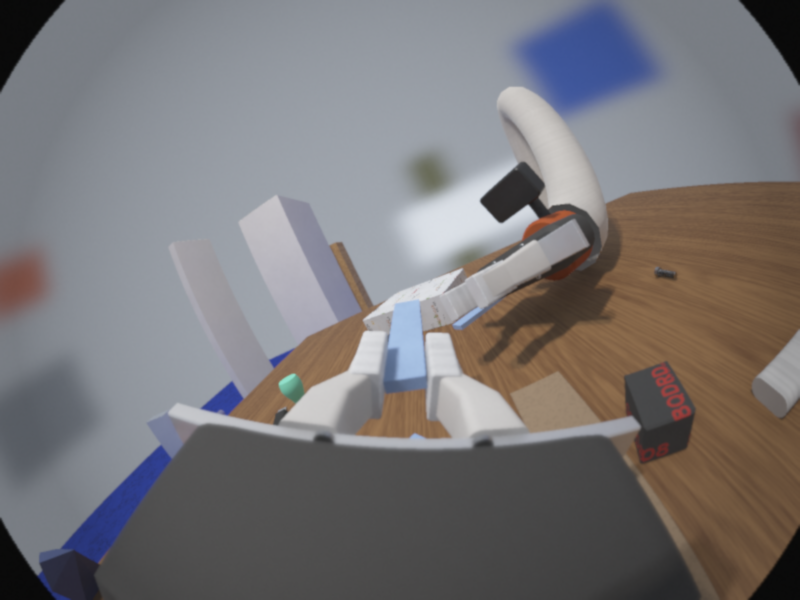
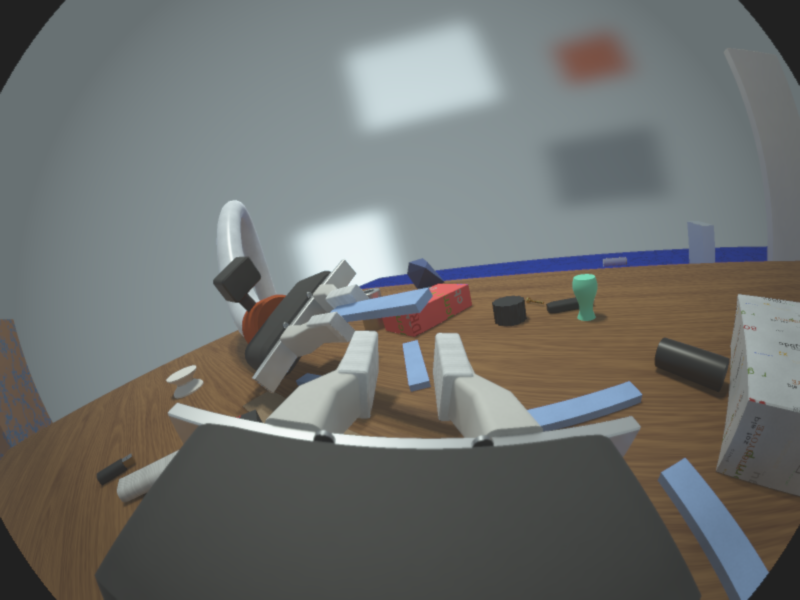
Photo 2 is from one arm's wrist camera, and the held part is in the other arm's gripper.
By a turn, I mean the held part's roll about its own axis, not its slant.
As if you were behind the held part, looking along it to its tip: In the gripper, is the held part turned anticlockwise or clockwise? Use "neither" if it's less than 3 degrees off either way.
anticlockwise
